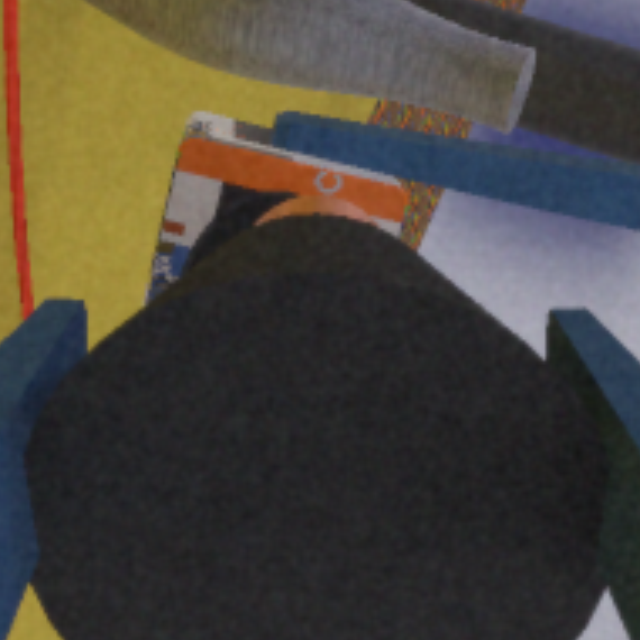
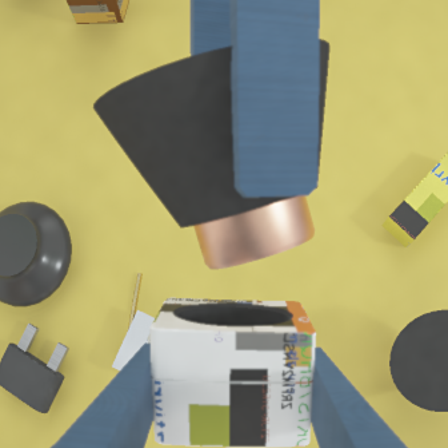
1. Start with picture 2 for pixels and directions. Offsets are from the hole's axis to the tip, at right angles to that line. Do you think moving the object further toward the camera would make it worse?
Yes
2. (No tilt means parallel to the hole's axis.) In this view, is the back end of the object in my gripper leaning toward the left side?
Yes
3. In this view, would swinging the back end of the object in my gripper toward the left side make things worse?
Yes
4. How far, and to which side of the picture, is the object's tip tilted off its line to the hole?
18.0° to the right
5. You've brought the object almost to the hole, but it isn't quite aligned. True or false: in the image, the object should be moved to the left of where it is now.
True
